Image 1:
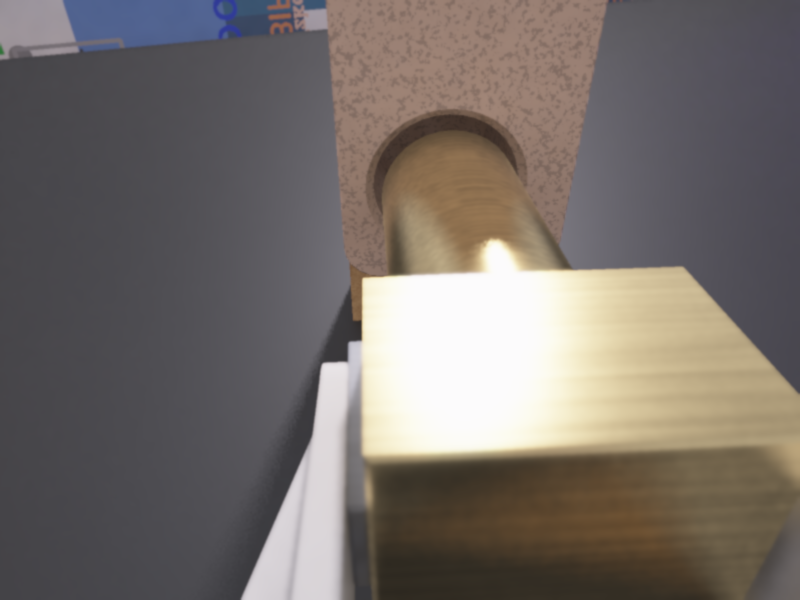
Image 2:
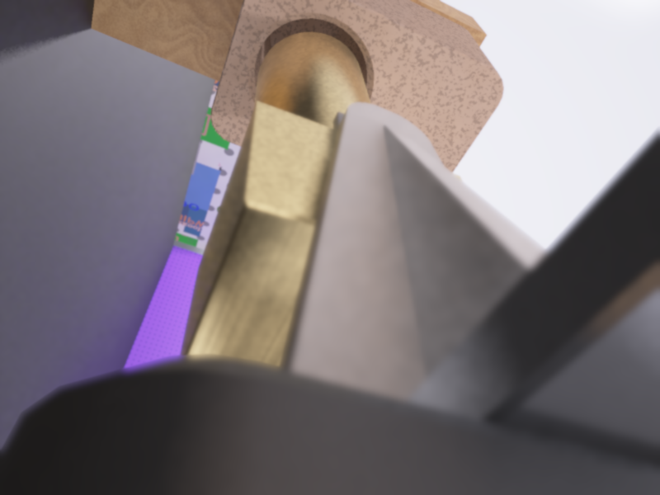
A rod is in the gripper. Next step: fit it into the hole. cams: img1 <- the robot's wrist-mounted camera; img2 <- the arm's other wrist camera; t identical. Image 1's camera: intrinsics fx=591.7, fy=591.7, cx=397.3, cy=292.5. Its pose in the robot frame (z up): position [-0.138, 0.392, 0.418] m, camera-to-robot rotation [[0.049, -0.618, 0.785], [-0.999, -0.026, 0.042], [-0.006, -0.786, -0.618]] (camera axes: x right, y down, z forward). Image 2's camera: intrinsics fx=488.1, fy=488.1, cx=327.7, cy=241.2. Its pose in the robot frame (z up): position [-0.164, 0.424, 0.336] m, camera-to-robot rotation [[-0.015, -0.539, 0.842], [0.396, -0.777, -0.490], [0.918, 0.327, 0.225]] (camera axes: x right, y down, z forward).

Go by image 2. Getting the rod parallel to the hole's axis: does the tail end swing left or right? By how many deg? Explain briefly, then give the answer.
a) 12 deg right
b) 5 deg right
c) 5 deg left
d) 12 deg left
Tip at (310, 83)
50 mm back along its center line: (317, 170)
If it were straight, that would be at (297, 163)
The difference has a component of 20.2 px right
At about 4.41 px/mm, that's 20.2 / 4.41 = 4.6 mm
Its tail end leans asin(4.6 / 50) = 5° that way, so its tip points left
Answer: c

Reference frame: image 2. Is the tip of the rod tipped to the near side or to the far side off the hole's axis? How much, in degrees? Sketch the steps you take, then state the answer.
Tip at (310, 83)
50 mm back along its center line: (317, 170)
If it were straight, that would be at (297, 163)
The difference has a component of 3.8 px to the far side
At about 3.87 px/mm, that's 3.8 / 3.87 = 1.0 mm
Its tail end leans asin(1.0 / 50) = 1° that way, so its tip points to the near side
Answer: 1 deg to the near side
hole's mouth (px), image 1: (446, 188)
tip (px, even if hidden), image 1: (448, 193)
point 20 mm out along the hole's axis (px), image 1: (457, 232)
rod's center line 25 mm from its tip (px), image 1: (463, 242)
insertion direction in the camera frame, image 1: [-0.05, -0.62, 0.79]
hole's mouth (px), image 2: (310, 80)
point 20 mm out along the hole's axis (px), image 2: (306, 106)
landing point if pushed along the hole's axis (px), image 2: (310, 80)
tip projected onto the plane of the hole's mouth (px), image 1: (446, 188)

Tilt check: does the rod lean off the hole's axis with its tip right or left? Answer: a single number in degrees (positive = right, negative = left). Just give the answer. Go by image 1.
-1
